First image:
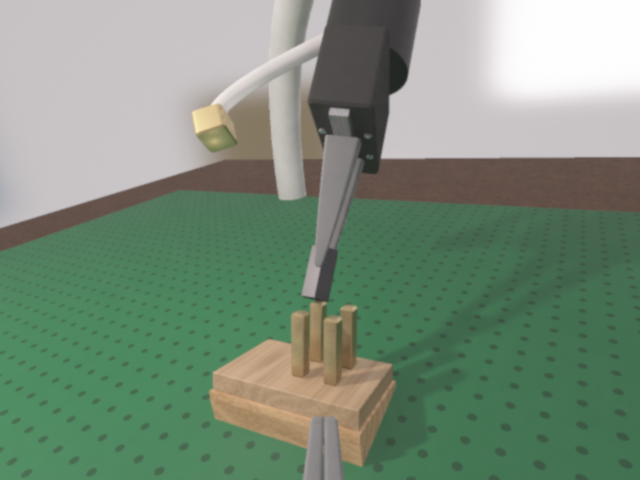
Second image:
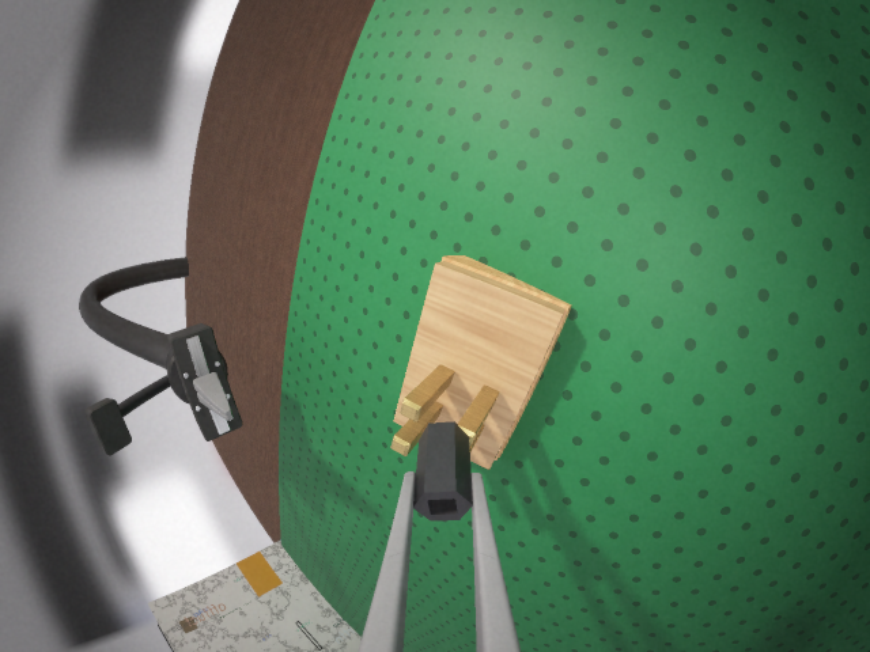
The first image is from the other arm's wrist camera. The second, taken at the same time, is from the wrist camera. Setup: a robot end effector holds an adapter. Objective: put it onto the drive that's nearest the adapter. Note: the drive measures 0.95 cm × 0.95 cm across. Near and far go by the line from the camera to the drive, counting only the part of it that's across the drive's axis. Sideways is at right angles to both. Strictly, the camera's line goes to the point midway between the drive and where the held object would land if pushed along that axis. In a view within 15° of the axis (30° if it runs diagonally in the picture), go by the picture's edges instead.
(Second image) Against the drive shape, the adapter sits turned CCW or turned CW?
CCW

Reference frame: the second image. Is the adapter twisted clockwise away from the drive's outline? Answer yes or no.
No

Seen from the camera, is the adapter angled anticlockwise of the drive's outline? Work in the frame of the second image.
Yes

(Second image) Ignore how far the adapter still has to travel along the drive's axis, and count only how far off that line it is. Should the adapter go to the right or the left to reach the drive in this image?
The right

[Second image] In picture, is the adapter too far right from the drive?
No

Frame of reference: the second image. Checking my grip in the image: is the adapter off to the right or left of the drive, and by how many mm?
Left, 6.7 mm

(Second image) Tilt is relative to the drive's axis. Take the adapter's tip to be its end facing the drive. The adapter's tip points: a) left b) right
a

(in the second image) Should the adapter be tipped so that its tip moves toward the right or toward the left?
Its tip should move toward the right.
